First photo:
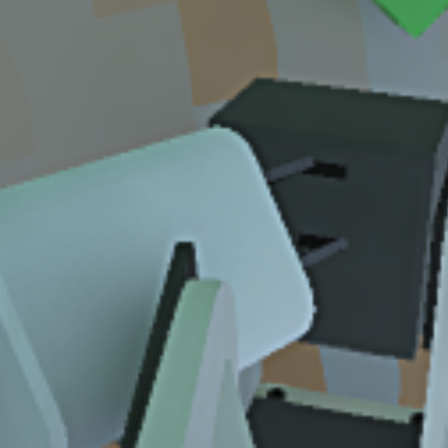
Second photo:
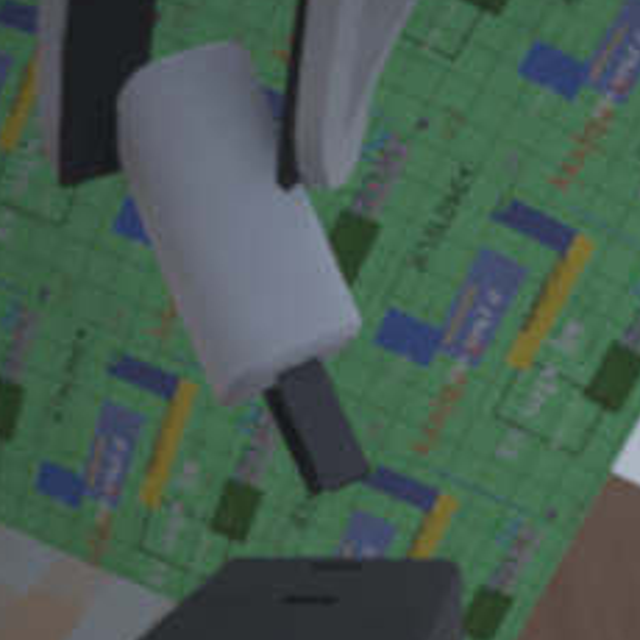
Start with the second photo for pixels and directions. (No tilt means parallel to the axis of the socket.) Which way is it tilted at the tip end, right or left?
right

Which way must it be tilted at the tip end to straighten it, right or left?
left

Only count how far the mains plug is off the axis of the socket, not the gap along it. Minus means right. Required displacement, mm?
3.3 mm

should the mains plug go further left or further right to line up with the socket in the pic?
further left

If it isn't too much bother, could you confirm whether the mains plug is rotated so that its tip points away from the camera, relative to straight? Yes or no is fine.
No

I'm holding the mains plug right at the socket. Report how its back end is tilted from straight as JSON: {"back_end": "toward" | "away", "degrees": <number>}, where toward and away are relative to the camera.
{"back_end": "away", "degrees": 9.9}

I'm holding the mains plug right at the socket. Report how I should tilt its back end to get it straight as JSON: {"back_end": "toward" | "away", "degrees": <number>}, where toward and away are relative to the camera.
{"back_end": "toward", "degrees": 9.9}

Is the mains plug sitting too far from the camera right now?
Yes

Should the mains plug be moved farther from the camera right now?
No

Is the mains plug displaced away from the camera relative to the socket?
Yes
